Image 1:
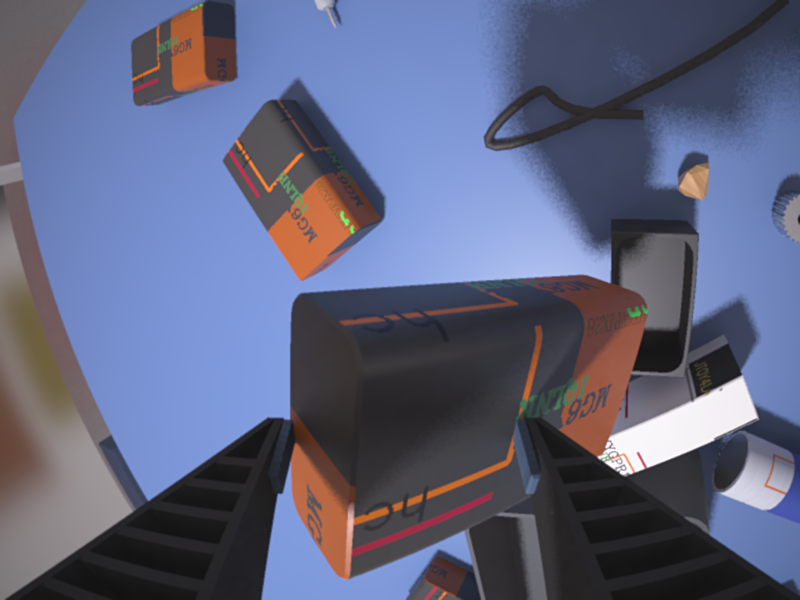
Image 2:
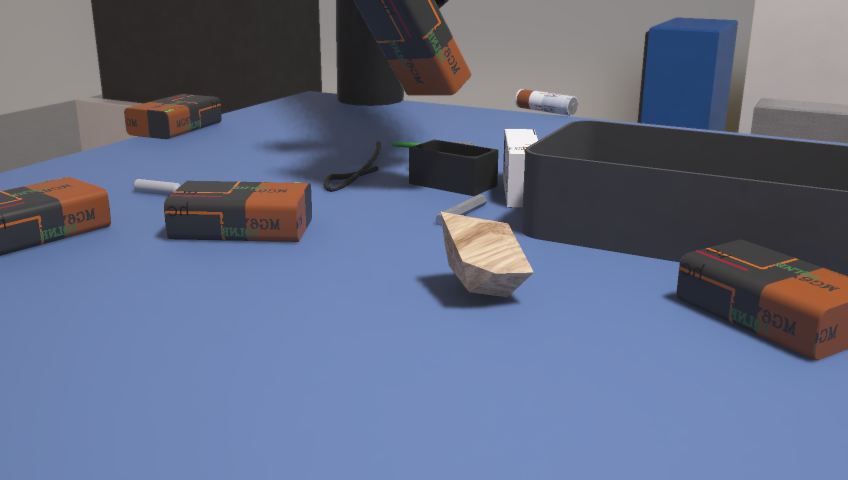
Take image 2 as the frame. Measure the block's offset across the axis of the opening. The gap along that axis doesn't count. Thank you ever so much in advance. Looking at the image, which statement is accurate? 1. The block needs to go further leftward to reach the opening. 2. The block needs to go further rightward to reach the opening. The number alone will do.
2
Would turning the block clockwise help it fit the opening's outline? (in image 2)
No.
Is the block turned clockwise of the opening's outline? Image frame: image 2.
Yes.
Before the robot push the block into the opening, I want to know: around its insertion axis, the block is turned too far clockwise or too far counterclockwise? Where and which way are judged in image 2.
Too far clockwise
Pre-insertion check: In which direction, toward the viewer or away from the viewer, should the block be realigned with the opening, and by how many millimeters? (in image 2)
Away from the viewer, 18.5 mm
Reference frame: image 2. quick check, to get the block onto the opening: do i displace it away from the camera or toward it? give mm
away from the camera, 18.5 mm
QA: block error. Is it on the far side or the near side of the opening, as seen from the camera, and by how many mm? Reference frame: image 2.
Near side, 18.5 mm
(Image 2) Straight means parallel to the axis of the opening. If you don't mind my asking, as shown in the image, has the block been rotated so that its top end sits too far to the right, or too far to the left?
Its top end sits 26° too far to the left.
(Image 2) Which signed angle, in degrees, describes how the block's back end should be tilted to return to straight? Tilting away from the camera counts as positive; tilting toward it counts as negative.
+19°
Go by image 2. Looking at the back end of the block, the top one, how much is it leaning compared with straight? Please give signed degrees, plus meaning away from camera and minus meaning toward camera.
-19°
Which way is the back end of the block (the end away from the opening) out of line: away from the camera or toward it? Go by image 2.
Toward it
